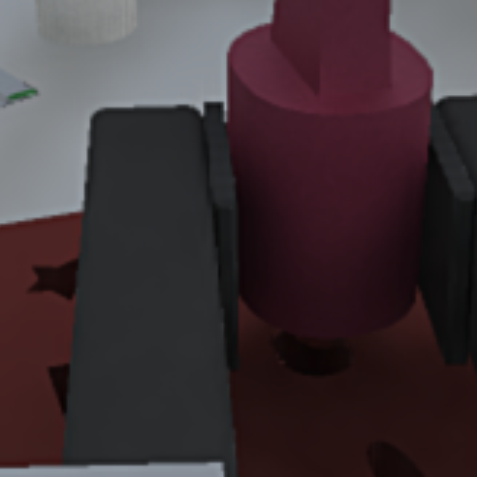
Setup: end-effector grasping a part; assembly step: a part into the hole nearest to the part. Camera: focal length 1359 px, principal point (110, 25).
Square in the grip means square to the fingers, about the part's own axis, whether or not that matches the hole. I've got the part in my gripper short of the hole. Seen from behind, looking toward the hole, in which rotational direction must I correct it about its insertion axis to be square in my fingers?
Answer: Clockwise

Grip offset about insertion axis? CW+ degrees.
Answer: -15°

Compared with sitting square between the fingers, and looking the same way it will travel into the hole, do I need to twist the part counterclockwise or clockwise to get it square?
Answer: clockwise

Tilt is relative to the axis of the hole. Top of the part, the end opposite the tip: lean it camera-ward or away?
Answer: Away

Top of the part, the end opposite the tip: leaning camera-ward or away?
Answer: Camera-ward
